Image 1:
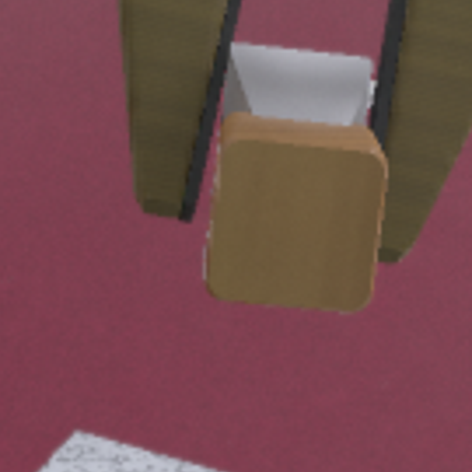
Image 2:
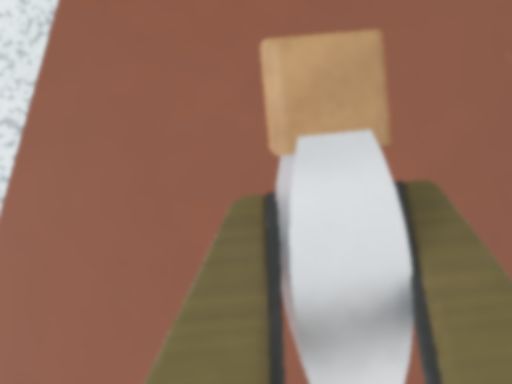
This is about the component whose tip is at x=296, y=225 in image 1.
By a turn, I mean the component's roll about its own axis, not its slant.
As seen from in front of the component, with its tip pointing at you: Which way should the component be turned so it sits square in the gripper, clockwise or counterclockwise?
clockwise
